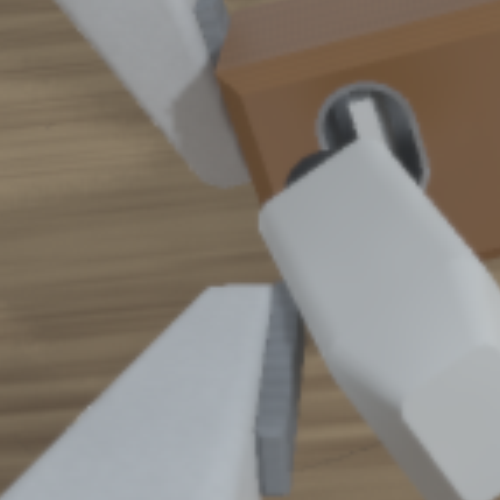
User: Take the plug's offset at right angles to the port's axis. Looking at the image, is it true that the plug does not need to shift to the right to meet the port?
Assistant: No
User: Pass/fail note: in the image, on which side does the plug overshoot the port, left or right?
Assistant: Left
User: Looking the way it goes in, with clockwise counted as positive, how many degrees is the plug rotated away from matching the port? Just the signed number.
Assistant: -16
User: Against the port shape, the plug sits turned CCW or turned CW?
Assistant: CCW
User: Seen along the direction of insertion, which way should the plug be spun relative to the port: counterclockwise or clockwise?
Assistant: It should be spun clockwise.
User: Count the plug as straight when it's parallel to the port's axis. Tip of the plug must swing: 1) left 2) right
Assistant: 2
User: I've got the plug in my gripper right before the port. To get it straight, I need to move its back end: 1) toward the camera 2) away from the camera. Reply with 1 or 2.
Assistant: 2
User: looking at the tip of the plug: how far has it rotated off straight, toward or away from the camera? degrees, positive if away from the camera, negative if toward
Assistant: +8°
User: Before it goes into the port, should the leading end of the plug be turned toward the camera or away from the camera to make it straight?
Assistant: toward
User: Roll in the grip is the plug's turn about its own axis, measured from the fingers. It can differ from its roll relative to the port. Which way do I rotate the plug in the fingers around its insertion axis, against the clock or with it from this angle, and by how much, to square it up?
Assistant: With the clock, 31°
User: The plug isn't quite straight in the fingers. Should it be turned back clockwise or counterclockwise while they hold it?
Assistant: It should be turned back clockwise, 31 degrees.
